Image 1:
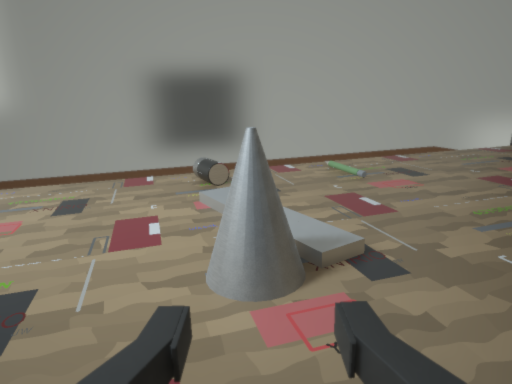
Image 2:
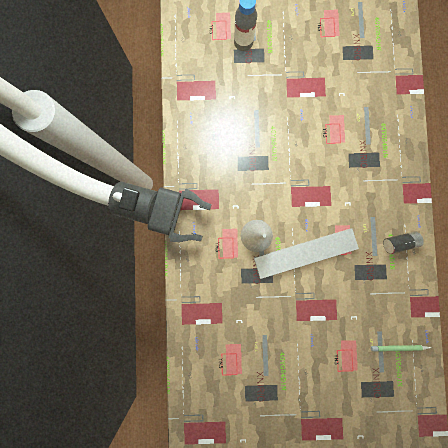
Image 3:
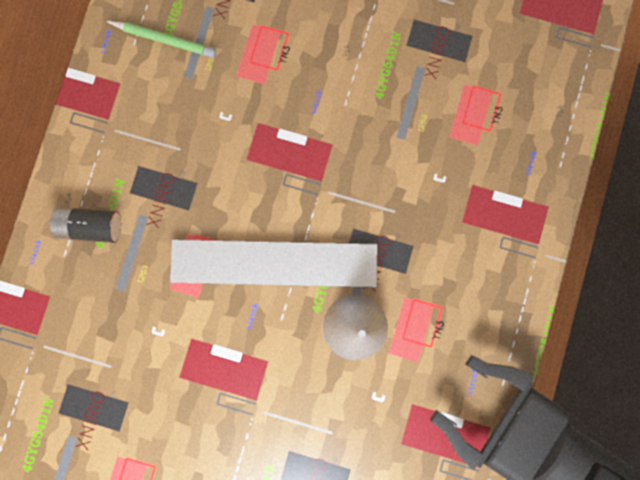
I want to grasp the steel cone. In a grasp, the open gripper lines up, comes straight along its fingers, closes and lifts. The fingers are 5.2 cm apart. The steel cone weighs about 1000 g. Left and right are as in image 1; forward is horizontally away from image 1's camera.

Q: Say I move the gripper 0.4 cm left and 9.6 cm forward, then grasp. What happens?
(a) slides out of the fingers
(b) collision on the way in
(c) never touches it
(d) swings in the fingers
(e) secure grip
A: a
